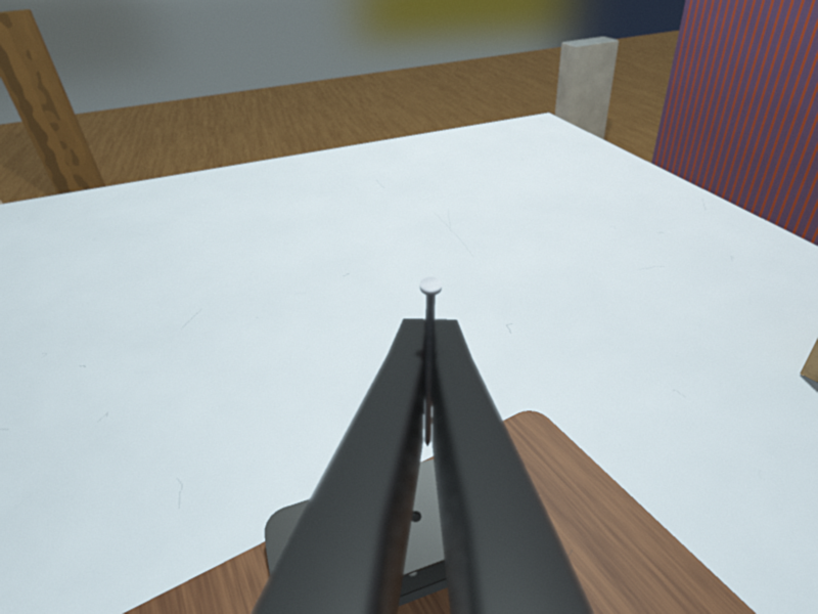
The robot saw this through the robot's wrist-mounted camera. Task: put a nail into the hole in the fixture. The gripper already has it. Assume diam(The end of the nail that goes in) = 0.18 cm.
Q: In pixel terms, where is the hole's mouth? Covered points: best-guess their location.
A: (415, 516)

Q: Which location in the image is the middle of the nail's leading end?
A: (427, 446)

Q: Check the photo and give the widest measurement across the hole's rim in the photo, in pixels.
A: 10 px

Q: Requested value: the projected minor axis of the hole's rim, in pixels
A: 10 px

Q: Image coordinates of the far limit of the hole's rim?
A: (415, 511)

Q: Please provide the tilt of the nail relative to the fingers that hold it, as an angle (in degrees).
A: 68°

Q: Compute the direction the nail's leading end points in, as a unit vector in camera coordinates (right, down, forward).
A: [0.01, 0.71, 0.70]

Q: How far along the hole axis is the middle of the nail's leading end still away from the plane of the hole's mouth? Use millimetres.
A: 66.7 mm

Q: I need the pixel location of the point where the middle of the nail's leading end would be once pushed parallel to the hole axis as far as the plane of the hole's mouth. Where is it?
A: (425, 549)

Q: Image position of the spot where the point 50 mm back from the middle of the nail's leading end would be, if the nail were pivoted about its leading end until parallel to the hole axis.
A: (430, 306)

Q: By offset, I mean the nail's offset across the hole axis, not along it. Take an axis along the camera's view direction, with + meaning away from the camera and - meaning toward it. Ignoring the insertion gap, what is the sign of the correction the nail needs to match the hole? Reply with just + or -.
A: +

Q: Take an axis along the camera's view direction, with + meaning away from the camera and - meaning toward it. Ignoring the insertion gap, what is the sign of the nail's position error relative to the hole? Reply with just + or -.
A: -
